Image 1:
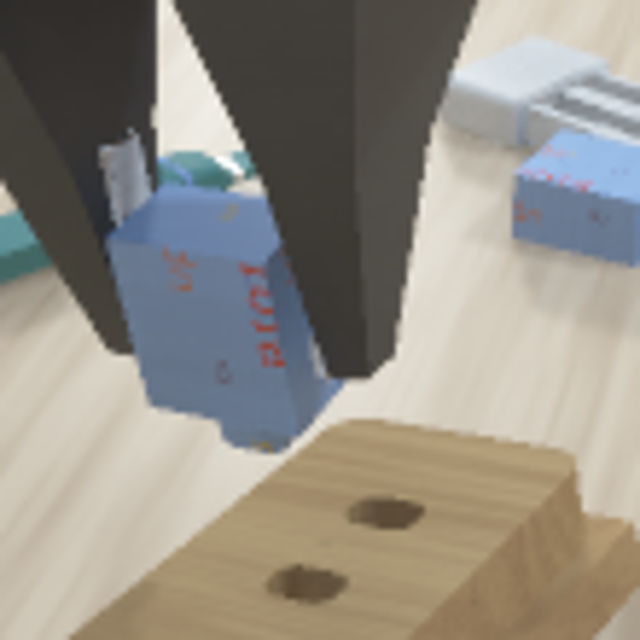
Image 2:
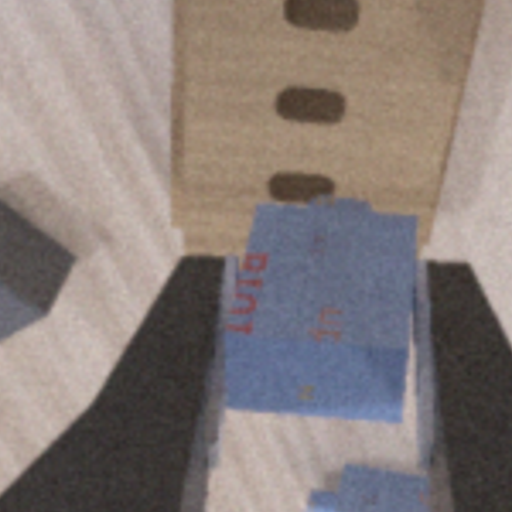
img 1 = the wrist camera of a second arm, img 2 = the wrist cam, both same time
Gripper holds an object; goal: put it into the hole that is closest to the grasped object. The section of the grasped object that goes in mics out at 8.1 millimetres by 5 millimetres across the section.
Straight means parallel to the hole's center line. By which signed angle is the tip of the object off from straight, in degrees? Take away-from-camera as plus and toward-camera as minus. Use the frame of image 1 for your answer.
+9°

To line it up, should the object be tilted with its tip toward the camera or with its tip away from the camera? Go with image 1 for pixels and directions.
Tilt it 9° with its tip toward the camera.

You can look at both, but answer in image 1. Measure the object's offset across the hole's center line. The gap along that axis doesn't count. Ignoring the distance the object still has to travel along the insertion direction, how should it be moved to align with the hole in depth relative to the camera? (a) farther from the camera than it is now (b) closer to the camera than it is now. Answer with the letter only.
b

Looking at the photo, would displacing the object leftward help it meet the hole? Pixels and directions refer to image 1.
No
